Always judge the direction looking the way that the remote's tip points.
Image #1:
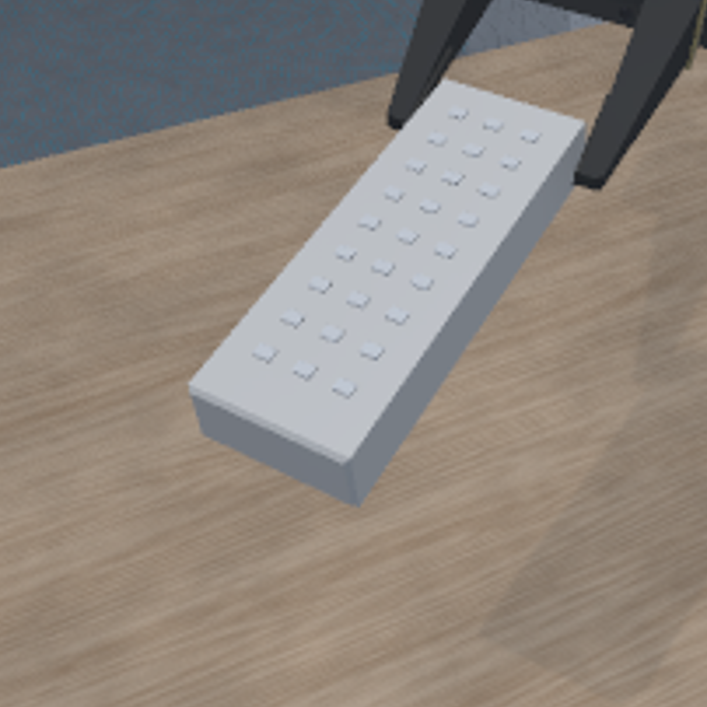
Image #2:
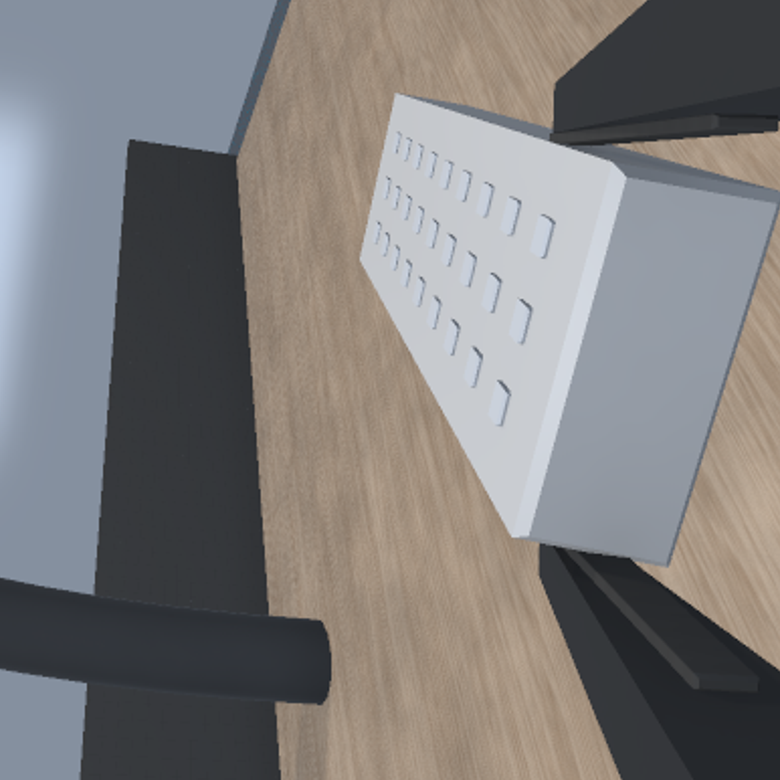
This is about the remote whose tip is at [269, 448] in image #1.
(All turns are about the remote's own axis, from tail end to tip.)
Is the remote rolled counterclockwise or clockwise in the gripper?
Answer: Clockwise

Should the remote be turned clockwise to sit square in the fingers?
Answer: No
